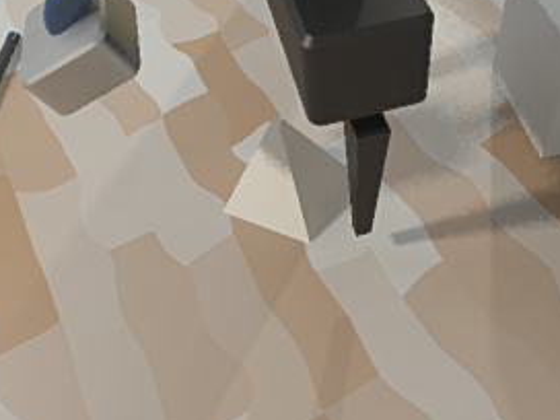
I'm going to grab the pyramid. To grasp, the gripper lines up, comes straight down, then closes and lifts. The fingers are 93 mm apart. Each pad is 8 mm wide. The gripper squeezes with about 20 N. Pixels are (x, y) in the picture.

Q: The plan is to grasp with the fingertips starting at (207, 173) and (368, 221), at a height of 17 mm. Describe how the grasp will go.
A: It's held firmly, and lifts cleanly.
